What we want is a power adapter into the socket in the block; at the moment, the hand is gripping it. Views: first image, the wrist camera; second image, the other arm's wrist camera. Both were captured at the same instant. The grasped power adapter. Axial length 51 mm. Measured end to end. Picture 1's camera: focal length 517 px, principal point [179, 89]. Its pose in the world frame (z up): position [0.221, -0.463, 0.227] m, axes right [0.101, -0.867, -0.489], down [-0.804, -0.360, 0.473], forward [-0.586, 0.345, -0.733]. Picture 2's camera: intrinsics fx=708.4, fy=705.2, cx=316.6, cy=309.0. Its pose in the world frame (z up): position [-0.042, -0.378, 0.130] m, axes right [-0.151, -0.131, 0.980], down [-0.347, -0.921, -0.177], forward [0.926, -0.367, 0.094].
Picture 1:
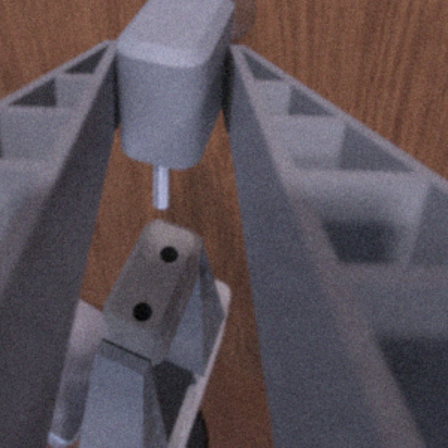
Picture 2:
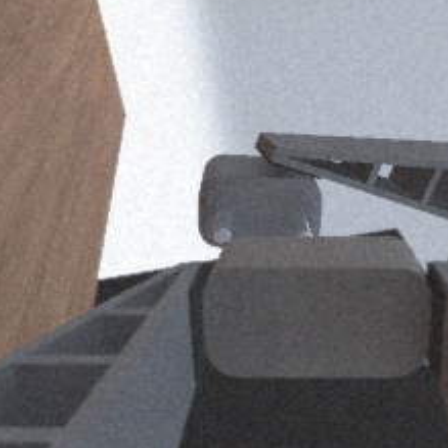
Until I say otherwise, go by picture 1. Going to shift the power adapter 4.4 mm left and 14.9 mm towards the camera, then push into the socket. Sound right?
Not yet. Tilt the power adapter's rear end 6° towards the camera, pivoting on its tip. Turn it 4° clockwise, as seen from its rear end. Then make that move, and push it straight in.

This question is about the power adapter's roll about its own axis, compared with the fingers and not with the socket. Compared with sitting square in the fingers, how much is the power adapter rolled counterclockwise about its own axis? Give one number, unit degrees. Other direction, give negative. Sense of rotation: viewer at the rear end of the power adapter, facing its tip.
-17
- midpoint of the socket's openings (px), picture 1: [156, 282]
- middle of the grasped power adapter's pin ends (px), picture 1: [173, 178]
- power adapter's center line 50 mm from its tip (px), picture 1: [179, 18]
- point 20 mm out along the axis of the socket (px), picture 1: [155, 247]
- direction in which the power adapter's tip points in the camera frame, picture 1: [-0.03, 0.79, 0.61]
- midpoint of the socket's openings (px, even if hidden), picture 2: [331, 290]
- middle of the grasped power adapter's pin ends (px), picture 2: [262, 238]
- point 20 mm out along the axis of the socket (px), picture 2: [329, 259]
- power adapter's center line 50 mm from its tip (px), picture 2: [257, 187]
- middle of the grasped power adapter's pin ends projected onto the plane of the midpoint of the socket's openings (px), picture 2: [251, 282]
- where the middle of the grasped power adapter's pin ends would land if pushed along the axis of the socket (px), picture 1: [171, 236]

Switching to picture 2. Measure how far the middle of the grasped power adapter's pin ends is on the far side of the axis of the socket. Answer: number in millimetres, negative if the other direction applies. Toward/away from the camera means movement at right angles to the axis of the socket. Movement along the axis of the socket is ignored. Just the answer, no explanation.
-0.1

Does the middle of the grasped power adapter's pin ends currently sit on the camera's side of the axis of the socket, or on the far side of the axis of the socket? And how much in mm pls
camera's side, 0.1 mm

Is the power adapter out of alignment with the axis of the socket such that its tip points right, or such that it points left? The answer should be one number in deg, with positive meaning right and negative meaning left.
6

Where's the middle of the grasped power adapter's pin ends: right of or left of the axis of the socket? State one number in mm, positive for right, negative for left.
-15.5

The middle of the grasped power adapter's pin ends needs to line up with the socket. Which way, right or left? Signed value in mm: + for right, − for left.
15.5
